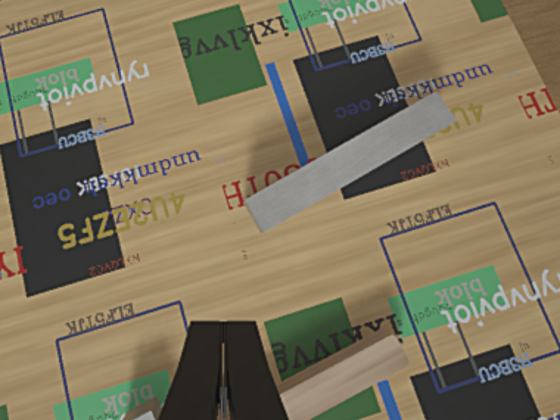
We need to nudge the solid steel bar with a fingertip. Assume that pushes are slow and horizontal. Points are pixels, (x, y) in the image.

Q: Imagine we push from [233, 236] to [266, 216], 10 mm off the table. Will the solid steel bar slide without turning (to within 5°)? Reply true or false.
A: true
